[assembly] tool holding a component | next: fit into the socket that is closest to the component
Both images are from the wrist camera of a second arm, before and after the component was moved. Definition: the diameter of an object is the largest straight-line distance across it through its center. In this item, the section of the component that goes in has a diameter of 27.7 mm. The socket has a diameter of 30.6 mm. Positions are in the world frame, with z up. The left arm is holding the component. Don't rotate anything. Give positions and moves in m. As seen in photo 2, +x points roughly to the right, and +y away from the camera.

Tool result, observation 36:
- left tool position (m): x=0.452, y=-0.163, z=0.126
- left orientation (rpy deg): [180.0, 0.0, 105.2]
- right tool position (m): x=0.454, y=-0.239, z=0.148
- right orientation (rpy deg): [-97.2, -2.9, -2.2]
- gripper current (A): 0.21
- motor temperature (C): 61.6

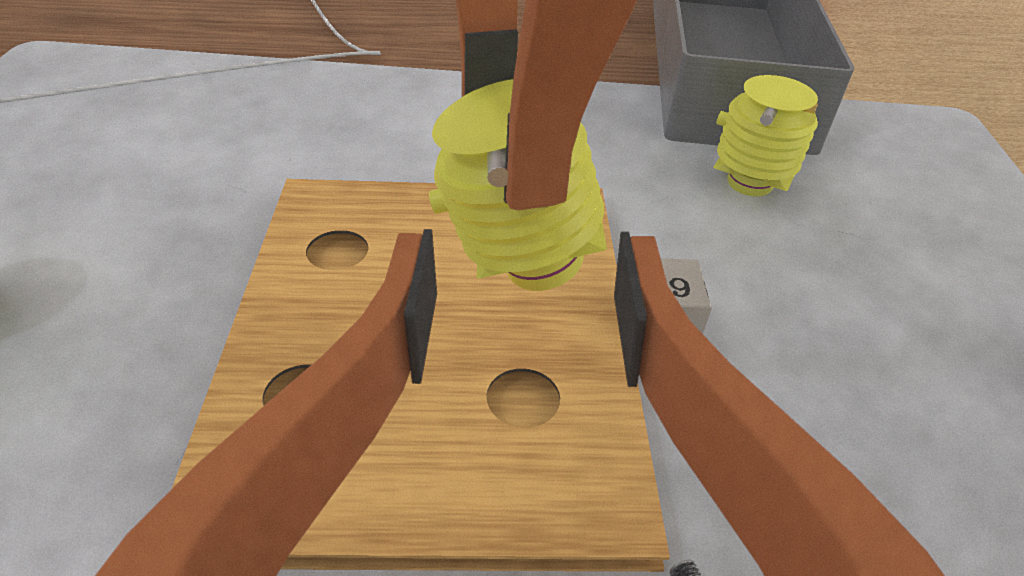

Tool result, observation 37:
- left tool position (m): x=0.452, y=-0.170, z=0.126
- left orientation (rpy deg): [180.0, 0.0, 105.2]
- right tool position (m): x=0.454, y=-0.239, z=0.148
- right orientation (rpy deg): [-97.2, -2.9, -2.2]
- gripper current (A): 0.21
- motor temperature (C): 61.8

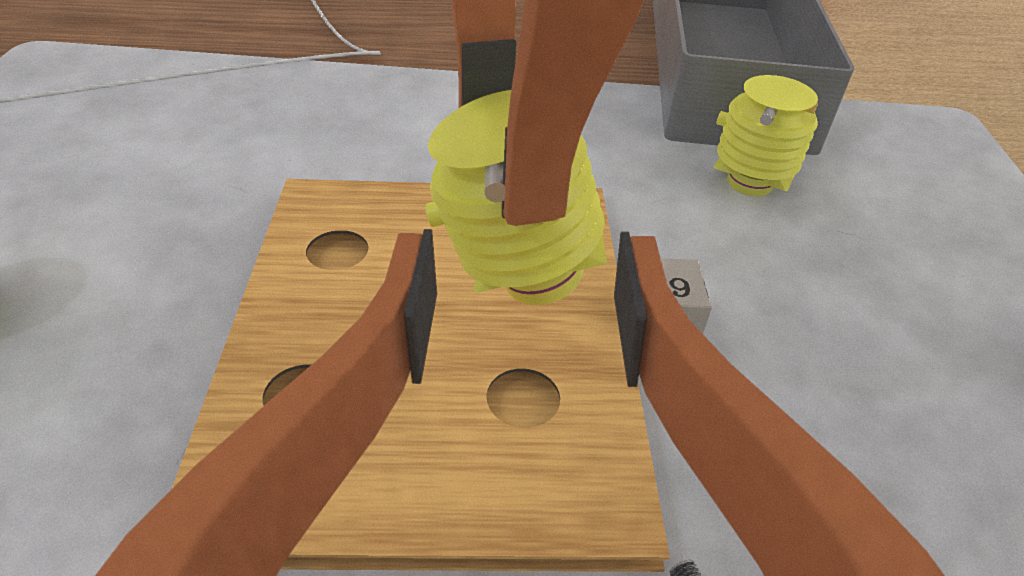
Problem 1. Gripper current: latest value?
0.21 A
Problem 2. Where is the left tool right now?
x=0.452, y=-0.170, z=0.126
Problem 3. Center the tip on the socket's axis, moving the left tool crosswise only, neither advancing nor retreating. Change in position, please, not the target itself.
x=-0.003, y=0.002, z=0.000
